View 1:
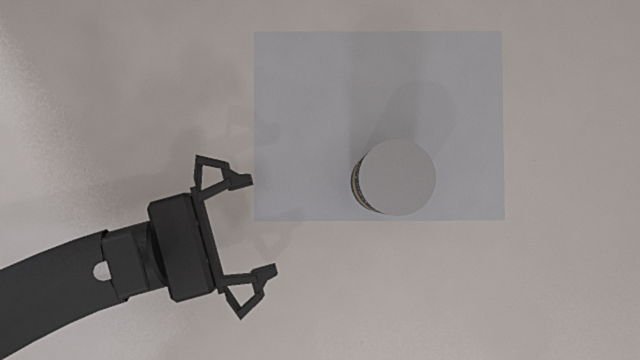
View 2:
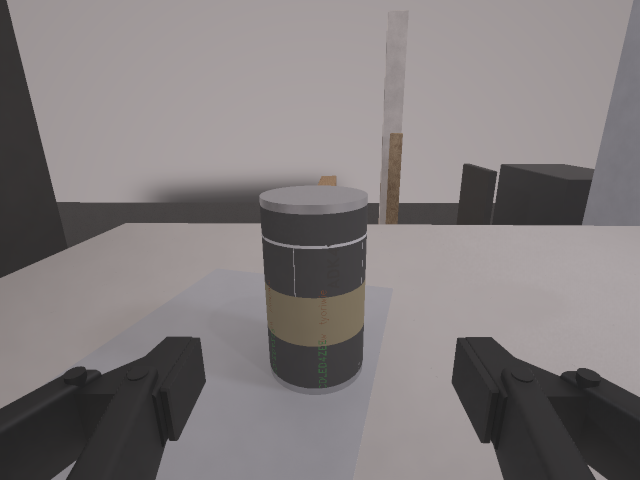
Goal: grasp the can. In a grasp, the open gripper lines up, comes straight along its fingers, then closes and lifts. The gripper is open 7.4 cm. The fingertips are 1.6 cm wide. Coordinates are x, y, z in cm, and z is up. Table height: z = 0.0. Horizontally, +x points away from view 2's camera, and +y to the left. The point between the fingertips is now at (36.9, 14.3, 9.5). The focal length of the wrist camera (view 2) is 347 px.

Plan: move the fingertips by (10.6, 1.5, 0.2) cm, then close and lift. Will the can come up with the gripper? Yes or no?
No

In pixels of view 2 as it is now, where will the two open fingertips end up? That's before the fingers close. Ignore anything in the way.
(234, 241) and (360, 241)

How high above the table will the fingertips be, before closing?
9.7 cm

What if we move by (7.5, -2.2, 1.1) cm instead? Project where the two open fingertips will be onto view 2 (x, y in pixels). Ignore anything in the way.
(294, 243) and (445, 243)

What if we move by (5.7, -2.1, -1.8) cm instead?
(291, 313) and (449, 313)

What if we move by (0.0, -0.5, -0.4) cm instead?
(221, 369) and (468, 370)

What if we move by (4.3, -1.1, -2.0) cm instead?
(266, 334) and (438, 335)

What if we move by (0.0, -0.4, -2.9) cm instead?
(226, 434) and (456, 435)

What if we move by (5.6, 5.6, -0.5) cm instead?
(122, 293) and (284, 292)

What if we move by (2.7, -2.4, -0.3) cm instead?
(292, 320) and (491, 320)
